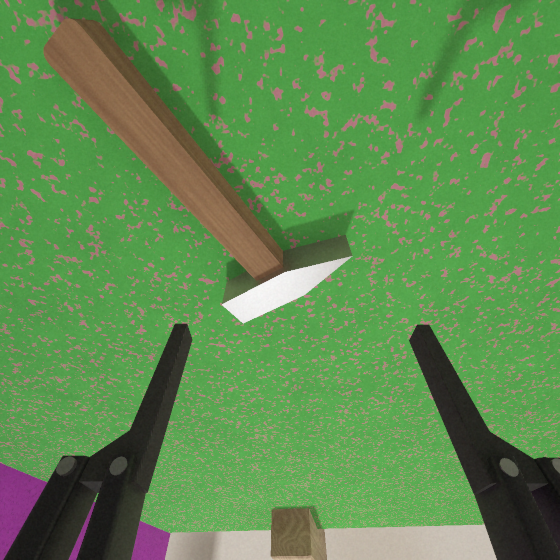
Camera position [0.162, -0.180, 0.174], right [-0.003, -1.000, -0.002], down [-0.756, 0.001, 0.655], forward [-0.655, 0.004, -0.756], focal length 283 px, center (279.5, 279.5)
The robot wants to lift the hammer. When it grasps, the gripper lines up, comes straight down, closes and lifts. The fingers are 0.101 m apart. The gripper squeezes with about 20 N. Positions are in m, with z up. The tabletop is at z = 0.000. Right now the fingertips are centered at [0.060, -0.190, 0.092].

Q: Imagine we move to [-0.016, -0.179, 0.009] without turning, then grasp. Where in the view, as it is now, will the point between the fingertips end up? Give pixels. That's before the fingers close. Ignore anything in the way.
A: [279, 311]

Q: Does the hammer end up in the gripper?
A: No
